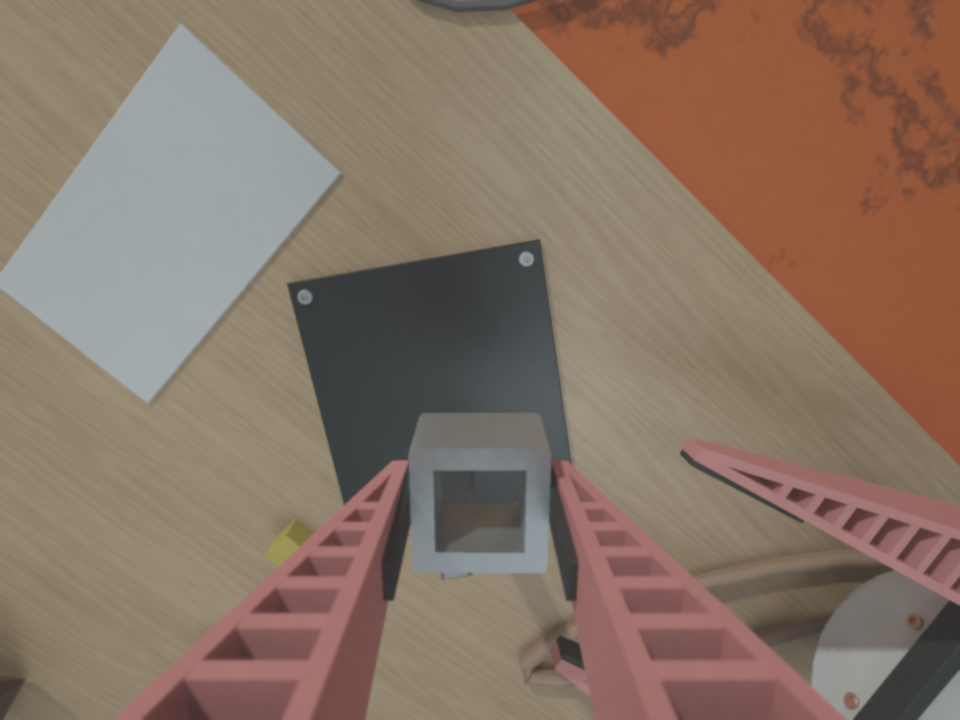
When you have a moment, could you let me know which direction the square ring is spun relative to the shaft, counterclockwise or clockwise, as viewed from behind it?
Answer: Clockwise
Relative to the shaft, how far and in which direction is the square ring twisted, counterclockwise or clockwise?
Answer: It's twisted 10° clockwise.
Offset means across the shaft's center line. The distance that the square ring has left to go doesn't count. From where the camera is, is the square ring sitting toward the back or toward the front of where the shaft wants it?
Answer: front
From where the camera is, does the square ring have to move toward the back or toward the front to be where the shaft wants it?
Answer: back
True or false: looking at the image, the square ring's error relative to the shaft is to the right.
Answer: True
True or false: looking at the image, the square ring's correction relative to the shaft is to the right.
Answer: False
